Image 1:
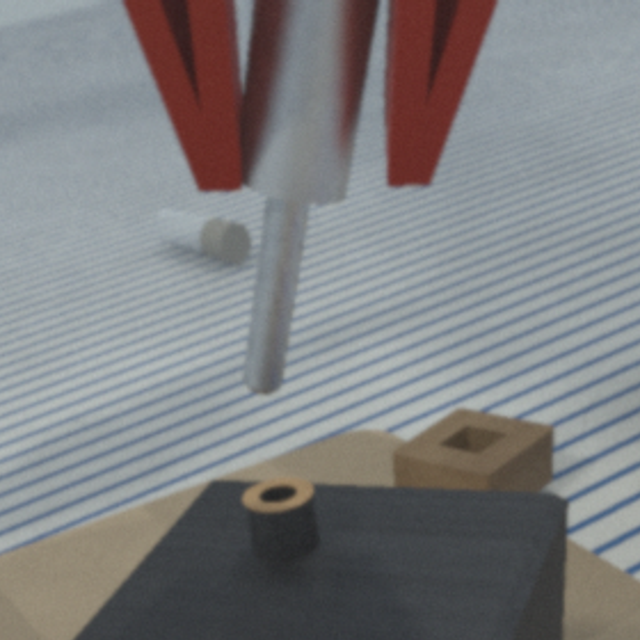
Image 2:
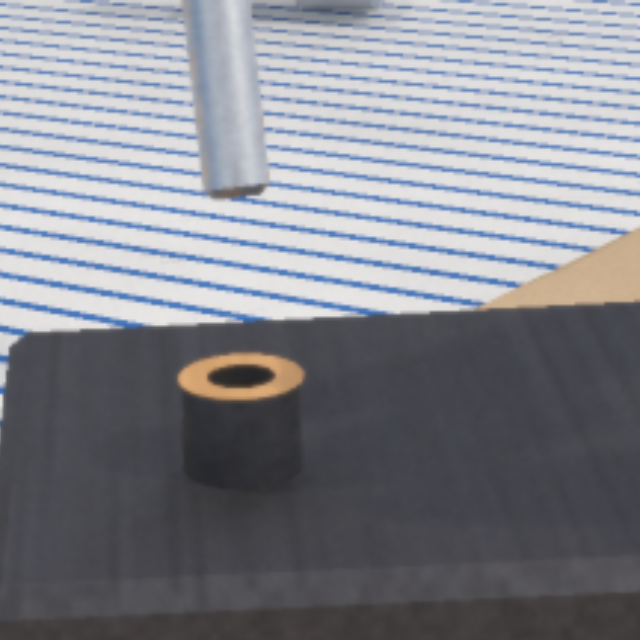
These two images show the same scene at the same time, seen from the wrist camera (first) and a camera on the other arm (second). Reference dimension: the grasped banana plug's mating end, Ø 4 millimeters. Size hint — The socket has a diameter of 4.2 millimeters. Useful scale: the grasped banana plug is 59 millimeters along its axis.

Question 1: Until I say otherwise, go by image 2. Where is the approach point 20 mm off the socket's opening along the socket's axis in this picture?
(232, 47)

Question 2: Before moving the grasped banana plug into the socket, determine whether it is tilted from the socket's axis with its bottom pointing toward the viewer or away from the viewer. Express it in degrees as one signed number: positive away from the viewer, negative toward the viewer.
-17

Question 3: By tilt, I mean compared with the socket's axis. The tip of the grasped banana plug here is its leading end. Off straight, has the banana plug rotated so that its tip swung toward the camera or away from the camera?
Toward the camera

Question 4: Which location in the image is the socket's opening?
(241, 376)

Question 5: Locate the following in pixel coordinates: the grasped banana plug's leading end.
(237, 197)

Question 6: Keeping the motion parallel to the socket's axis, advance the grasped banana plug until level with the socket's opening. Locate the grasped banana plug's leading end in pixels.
(242, 376)

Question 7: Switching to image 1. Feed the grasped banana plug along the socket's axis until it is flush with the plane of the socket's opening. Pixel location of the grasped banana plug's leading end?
(278, 494)

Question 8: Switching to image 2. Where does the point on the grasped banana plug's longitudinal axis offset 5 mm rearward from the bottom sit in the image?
(228, 111)

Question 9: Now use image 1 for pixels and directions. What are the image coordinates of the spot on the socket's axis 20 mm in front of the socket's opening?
(246, 294)

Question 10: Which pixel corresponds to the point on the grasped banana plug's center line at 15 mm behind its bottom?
(285, 222)

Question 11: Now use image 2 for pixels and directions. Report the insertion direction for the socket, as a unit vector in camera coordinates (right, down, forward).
[0.06, 0.87, 0.49]

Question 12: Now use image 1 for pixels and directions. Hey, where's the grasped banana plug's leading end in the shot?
(261, 388)

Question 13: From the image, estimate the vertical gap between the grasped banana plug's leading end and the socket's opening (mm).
11

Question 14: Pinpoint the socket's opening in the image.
(278, 494)

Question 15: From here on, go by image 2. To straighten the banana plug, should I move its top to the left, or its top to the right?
Top to the right

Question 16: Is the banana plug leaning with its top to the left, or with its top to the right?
Top to the left

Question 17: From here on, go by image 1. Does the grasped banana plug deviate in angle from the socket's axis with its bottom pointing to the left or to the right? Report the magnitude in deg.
17° left

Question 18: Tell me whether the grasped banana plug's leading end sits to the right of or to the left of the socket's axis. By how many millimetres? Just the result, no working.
0 mm
